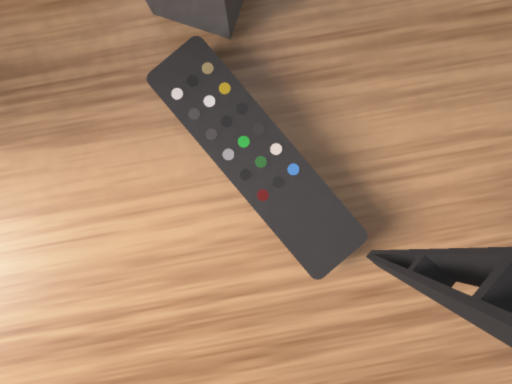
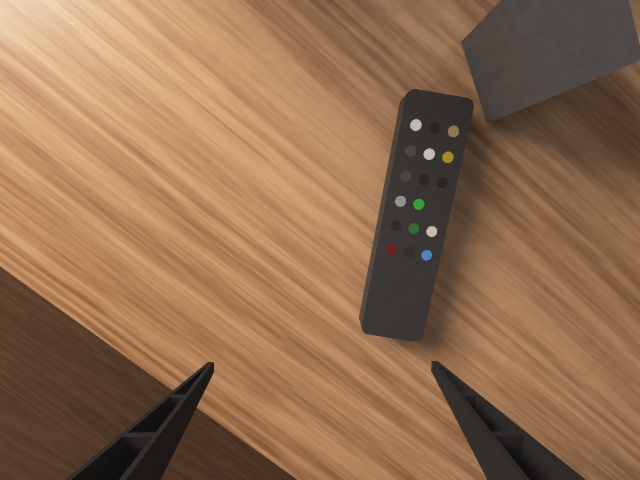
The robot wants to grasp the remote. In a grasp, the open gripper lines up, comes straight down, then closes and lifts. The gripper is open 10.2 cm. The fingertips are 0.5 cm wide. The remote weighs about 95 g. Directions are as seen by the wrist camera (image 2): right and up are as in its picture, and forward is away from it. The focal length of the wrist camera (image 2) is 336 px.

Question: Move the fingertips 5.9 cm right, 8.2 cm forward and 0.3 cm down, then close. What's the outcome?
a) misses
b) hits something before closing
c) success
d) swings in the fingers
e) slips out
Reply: c

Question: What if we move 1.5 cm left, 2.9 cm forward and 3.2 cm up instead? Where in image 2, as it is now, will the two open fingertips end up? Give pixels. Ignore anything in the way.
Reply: (202, 289) and (386, 288)

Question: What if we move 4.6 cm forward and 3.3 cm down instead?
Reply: (237, 393) and (406, 392)

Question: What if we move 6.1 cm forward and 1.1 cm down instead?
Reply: (243, 348) and (400, 347)

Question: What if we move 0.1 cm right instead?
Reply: (217, 367) and (434, 366)
